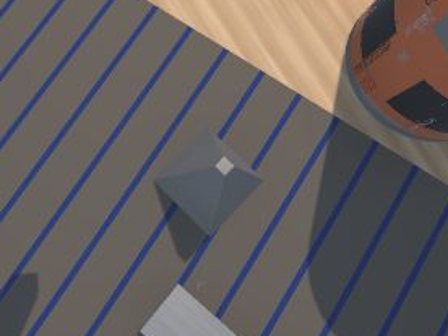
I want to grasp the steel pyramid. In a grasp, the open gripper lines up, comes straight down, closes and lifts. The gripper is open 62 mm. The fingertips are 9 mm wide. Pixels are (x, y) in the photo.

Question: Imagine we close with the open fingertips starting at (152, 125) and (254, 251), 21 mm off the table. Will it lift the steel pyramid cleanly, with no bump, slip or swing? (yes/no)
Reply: yes
